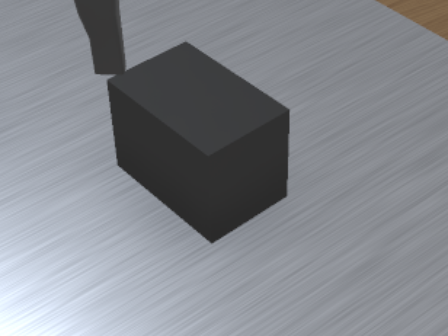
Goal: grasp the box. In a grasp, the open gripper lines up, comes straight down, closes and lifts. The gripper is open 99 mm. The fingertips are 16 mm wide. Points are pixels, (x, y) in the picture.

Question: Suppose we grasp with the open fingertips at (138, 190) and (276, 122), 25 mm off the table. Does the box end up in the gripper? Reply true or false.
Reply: true
